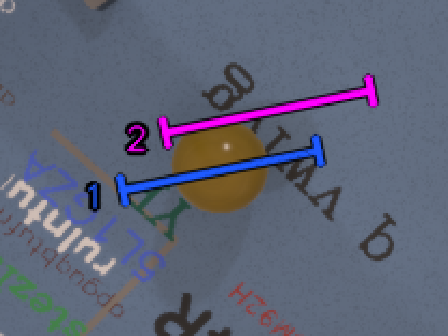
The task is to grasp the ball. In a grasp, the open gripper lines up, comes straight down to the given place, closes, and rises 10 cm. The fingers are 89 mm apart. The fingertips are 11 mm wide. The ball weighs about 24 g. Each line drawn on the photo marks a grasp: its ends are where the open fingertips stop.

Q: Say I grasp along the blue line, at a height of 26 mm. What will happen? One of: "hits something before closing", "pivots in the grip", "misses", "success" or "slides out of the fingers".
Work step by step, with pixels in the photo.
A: Open fingertips: [122, 190] and [318, 150]
Way in: clear.
The fingers overlap it by 17 mm from their tips.
Width at the pads: 41 mm
Once gripped, the pads press on it about 10° from head-on.
Weight: about 24 g
Center of mass: [220, 166], 1 mm horizontally from the middle of where it's gripped
The pads can hold that.
Answer: success
